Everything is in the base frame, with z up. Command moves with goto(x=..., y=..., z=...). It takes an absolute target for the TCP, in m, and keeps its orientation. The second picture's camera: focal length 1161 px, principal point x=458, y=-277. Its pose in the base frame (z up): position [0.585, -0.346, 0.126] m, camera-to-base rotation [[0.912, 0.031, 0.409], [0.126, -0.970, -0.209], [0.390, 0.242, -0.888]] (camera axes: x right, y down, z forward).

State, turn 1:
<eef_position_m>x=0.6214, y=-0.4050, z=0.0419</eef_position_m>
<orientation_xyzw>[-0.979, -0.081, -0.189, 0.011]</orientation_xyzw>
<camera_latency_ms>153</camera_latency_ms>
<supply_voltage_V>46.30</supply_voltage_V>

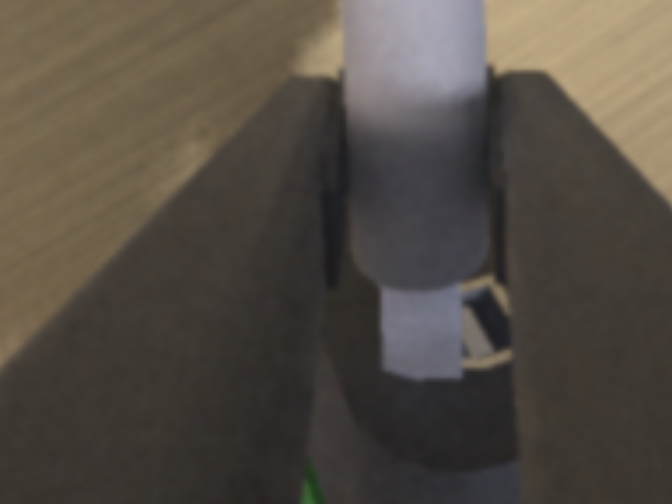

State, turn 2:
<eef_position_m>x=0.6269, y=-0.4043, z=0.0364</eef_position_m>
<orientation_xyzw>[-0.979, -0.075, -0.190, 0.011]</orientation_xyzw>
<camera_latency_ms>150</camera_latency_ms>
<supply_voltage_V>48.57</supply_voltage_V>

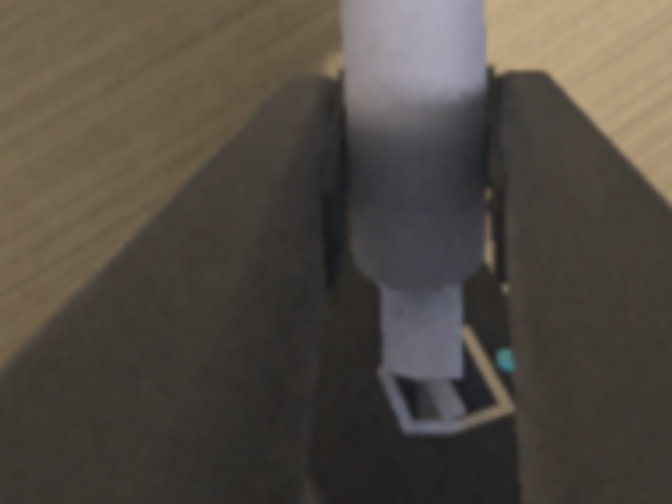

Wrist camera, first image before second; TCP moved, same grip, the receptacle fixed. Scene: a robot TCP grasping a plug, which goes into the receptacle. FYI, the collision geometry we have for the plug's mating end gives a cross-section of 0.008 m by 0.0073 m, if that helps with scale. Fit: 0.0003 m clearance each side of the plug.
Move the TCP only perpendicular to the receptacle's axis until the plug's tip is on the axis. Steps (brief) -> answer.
Now at x=0.6269, y=-0.4043, z=0.0364
Move by x=0.0001, y=0.0000, z=0.0044
x: 0.6269 + 0.0001 = 0.6270
y: -0.4043 + 0.0000 = -0.4043
z: 0.0364 + 0.0044 = 0.0408
Final answer: goto(x=0.6270, y=-0.4043, z=0.0408)
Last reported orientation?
[-0.979, -0.075, -0.190, 0.011]
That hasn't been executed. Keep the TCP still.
goto(x=0.6269, y=-0.4043, z=0.0364)
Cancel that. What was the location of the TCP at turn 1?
x=0.6214, y=-0.4050, z=0.0419
